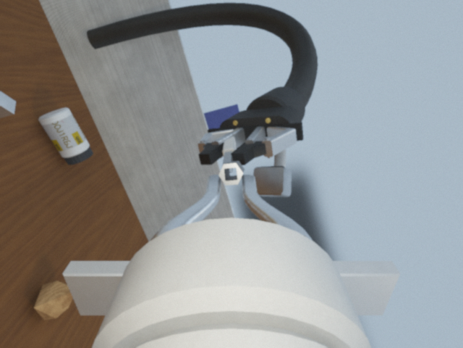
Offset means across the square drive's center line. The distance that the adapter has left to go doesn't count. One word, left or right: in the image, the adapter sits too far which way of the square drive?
right

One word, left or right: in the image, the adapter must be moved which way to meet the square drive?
left

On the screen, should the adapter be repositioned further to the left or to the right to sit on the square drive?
It should be repositioned further to the left.

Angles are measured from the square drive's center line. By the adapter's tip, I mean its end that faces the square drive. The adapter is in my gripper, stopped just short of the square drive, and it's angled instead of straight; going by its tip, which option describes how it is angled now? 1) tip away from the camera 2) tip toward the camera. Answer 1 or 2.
1

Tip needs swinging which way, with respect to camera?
Toward the camera.

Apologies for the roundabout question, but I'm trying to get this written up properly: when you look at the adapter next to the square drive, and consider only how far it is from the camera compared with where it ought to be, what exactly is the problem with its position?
It's too close to the camera

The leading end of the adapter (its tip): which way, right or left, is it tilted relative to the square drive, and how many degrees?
Right, 4°
